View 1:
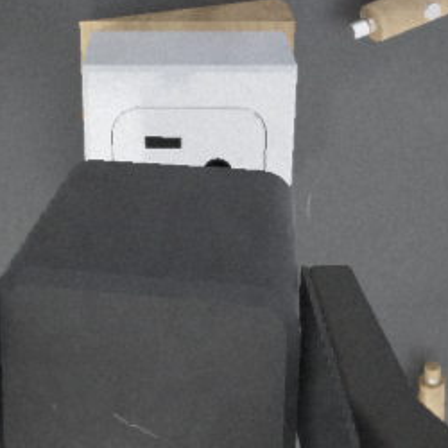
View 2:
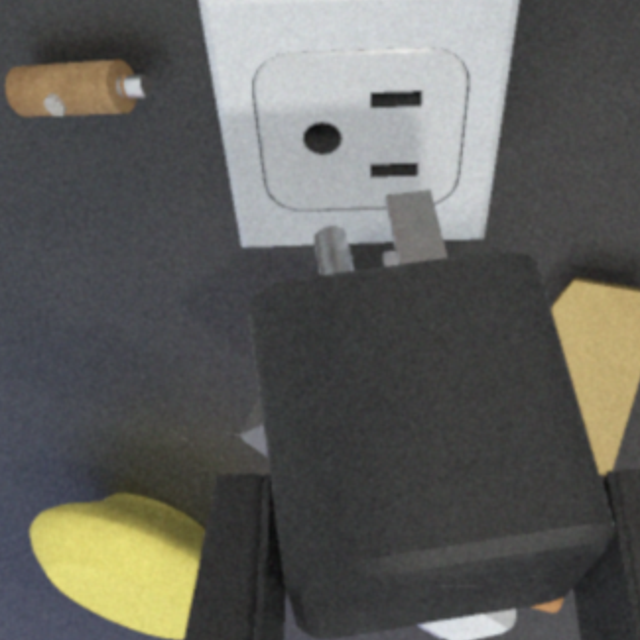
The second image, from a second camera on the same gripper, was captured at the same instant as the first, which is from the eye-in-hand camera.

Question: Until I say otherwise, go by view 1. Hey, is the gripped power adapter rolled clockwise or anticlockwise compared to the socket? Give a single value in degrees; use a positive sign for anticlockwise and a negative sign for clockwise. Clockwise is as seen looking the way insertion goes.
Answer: 0
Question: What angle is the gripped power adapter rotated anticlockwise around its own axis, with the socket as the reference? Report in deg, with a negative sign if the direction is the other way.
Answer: 0
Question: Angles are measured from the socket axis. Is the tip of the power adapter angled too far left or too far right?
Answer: Too far right
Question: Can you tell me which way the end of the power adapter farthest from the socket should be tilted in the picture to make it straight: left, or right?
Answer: Right
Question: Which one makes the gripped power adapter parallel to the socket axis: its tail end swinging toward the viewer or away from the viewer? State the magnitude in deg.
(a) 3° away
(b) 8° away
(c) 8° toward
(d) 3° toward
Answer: b
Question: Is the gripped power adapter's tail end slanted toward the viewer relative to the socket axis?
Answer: Yes
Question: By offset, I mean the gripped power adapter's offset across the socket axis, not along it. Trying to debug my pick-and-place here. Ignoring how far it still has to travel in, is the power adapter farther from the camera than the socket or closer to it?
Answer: Closer
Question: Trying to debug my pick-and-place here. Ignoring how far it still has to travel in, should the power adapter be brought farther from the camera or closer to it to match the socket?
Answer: Farther
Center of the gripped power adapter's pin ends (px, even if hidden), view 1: (187, 204)
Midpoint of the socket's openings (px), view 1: (188, 170)
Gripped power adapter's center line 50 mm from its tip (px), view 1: (145, 369)
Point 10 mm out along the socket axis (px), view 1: (189, 196)
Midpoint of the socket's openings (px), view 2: (361, 137)
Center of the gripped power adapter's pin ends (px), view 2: (370, 228)
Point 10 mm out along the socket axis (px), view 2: (363, 183)
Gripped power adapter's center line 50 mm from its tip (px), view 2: (438, 555)
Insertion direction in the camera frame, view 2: [-0.03, -0.87, 0.50]
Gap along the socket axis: 17 mm
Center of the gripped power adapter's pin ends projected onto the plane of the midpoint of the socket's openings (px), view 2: (365, 150)
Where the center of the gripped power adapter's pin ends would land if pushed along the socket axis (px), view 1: (185, 160)
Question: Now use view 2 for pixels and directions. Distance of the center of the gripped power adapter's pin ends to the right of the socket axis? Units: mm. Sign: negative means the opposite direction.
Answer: 1
